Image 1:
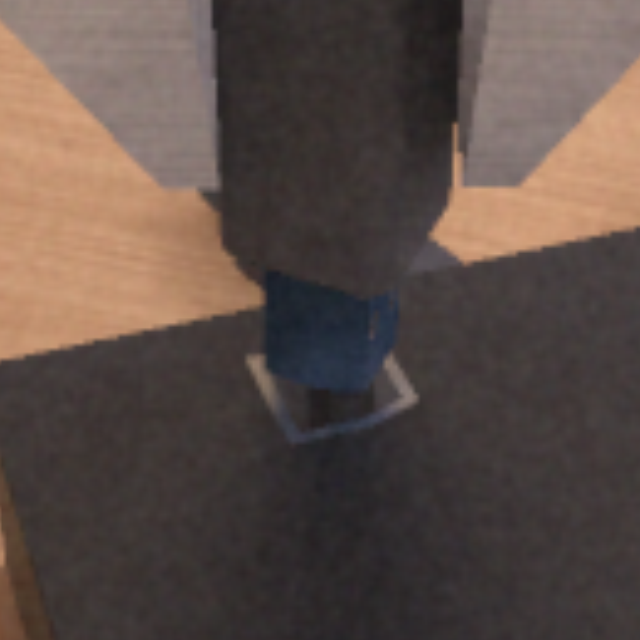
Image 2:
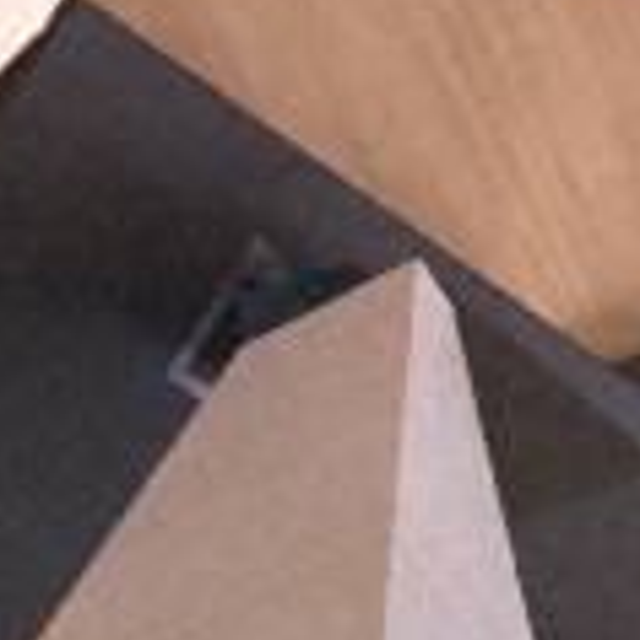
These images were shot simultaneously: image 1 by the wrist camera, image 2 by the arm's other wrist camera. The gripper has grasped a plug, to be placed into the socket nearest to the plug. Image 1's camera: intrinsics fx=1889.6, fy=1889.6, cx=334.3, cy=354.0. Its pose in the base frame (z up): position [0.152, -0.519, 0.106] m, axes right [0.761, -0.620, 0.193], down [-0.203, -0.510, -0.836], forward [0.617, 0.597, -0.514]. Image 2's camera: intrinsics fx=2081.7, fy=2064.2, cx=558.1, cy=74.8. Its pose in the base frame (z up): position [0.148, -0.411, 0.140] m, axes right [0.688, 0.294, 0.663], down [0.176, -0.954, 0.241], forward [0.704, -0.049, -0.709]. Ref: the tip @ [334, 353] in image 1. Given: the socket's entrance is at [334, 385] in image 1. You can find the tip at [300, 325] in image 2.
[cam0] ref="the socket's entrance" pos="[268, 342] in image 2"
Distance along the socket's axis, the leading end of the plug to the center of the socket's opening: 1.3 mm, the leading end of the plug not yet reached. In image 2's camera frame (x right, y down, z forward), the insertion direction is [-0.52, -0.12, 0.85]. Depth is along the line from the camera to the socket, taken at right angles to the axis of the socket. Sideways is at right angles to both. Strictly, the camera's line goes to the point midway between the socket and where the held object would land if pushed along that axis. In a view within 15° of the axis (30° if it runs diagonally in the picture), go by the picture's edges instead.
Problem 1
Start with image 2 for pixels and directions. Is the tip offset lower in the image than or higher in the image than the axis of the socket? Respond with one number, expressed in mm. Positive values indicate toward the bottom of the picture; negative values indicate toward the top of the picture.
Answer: -2.0

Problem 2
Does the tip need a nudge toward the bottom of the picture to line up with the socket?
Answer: yes

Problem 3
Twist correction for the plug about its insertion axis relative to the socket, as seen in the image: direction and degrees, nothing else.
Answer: counterclockwise 42°

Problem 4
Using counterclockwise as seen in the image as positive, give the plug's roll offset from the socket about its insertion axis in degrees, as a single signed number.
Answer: -42

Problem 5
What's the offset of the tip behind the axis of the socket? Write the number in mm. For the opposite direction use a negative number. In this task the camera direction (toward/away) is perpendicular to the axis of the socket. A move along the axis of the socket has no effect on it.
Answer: 0.8

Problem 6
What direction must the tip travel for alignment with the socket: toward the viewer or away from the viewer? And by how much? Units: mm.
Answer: toward, 0.8 mm

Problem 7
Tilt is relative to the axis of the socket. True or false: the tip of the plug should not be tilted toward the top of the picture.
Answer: True

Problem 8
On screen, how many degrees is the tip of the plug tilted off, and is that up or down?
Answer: 8°, up

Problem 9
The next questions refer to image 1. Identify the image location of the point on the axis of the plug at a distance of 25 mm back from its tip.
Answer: [340, 64]

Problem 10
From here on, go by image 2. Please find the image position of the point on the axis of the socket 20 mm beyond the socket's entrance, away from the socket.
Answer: [407, 420]

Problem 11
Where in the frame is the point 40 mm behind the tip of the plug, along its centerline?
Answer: [570, 602]

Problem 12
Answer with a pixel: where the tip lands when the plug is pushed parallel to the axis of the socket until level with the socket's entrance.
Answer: [292, 321]

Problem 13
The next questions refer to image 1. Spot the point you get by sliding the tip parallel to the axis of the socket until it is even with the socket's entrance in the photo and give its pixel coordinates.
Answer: [335, 367]
